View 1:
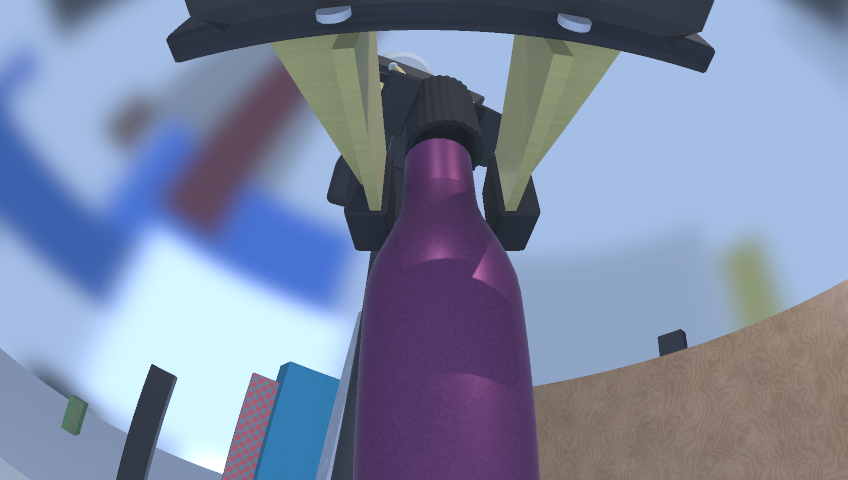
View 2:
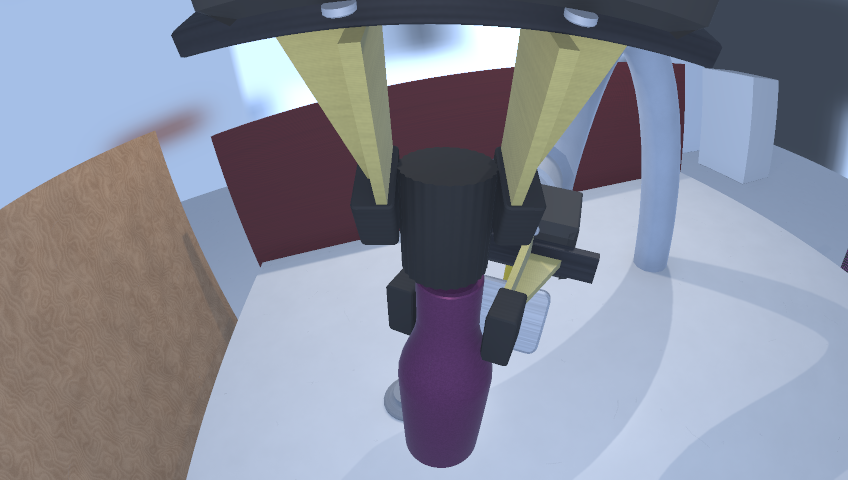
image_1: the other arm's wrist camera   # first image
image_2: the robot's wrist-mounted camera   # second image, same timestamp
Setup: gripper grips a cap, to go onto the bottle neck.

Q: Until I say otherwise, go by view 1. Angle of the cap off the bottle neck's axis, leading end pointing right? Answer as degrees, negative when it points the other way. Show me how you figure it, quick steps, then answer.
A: Leading end at (445, 152)
30 mm back along its center line: (439, 105)
If it were straight, that would be at (441, 103)
The difference has a component of 2.0 px left
At about 2.56 px/mm, that's 2.0 / 2.56 = 0.8 mm
Its rear end leans asin(0.8 / 30) = 2° that way, so its leading end points right
=> +2
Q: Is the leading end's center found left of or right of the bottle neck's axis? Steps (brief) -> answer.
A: Leading end at (445, 152), bottle neck at (438, 163)
Gap along the axis ≈ 4.0 mm
Pushed straight on, it lands at (445, 160)
Its miss has a component of 7.6 px right
Scale that way ≈ 3.12 px/mm
Offset = 7.6 / 3.12 = 2.4 mm
=> right
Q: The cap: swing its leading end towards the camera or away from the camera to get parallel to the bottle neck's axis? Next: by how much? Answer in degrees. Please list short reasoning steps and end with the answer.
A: Leading end at (445, 152)
30 mm back along its center line: (439, 105)
If it were straight, that would be at (441, 103)
The difference has a component of 2.5 px away from the camera
At about 2.1 px/mm, that's 2.5 / 2.1 = 1.2 mm
Its rear end leans asin(1.2 / 30) = 2° that way, so its leading end points towards the camera
=> 2° away
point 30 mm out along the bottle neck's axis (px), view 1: (435, 111)
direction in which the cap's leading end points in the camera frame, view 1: [0.02, 0.79, -0.61]
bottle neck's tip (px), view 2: (450, 275)
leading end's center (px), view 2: (444, 260)
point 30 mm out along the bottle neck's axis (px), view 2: (453, 184)
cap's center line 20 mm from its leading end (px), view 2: (446, 203)
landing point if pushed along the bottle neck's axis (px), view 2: (444, 271)
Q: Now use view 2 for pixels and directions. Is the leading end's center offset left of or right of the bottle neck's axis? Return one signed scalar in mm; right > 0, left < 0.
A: -1.8
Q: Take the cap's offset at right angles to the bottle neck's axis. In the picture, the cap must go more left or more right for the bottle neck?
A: More right
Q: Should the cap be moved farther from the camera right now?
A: No
